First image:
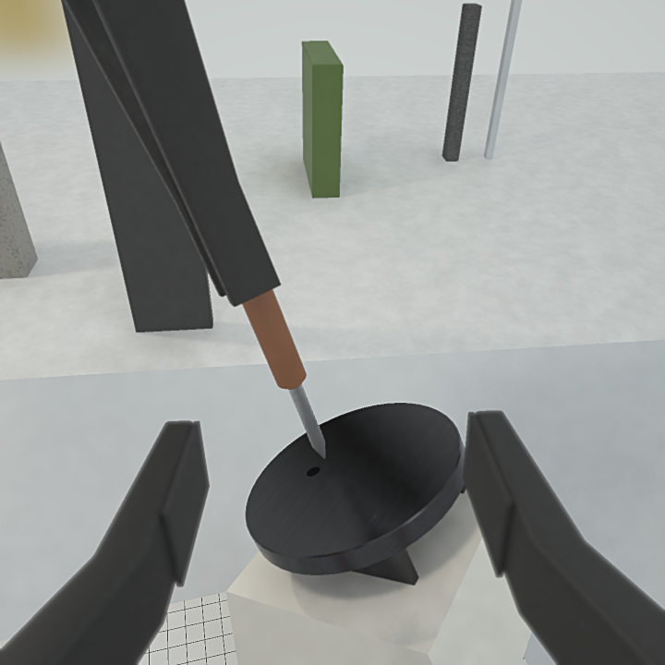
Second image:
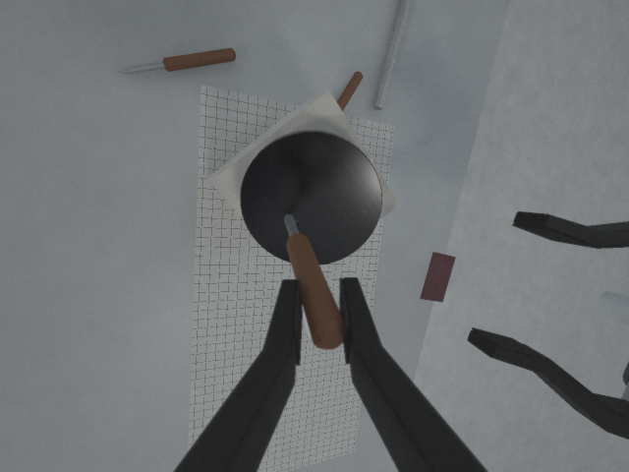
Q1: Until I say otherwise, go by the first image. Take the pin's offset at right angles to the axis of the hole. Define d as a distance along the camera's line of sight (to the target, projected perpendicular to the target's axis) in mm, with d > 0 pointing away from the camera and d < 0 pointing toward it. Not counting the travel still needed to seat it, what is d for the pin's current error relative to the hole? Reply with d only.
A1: 4
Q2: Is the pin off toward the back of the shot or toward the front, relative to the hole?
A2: Toward the back
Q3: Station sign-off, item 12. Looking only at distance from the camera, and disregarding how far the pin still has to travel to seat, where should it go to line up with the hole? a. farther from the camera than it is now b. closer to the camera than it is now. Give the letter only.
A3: b
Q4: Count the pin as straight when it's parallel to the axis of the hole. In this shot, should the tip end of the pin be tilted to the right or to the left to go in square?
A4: It should be tilted to the right.
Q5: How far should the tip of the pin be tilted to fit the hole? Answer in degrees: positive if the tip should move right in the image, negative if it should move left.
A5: +2°
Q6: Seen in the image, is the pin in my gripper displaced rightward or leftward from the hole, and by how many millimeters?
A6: Rightward, 5 mm
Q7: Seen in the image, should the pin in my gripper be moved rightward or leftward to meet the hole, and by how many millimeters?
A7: Leftward, 5 mm
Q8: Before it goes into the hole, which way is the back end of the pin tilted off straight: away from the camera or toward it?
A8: The back end is tilted 12° toward the camera.
